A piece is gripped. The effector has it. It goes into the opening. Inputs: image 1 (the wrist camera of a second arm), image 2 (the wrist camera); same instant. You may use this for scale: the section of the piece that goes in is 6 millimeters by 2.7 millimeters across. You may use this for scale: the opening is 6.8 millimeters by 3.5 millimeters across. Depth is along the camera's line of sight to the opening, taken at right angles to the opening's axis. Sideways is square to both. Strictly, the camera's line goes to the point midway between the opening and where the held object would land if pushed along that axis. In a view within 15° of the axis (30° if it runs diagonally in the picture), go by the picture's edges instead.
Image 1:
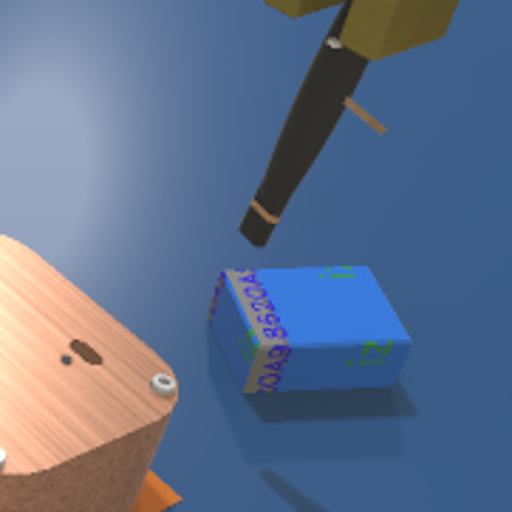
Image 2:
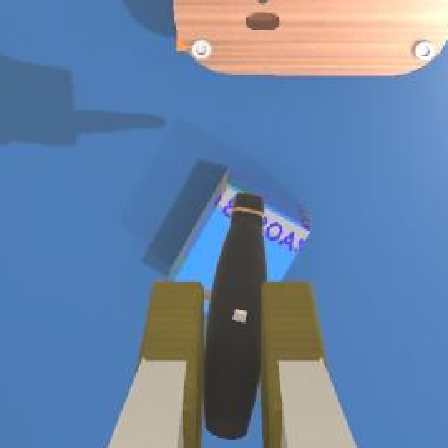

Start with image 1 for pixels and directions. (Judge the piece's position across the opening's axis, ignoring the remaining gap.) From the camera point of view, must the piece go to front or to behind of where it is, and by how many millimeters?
To front, 24.7 mm
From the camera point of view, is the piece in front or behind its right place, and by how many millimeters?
Behind, 24.7 mm
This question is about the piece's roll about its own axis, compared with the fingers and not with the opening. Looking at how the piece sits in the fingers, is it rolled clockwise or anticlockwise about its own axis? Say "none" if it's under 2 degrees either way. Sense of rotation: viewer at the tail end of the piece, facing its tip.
clockwise
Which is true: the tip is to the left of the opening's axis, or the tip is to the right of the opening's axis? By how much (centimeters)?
right, 1.84 cm
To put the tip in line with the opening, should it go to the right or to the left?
left
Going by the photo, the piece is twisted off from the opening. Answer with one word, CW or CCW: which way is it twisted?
CW
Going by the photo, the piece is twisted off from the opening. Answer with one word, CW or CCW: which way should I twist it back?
CCW
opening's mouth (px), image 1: (86, 352)
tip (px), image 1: (251, 237)
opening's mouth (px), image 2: (262, 21)
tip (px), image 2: (249, 200)
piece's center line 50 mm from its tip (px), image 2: (228, 399)
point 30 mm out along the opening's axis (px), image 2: (265, 65)
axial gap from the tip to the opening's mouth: 1.62 cm
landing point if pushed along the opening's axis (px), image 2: (249, 164)
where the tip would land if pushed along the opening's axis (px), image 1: (221, 311)
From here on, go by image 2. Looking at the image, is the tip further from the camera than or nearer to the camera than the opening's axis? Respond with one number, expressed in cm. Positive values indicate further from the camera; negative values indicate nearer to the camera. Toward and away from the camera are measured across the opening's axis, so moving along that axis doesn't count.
3.07
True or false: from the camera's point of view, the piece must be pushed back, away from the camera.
False
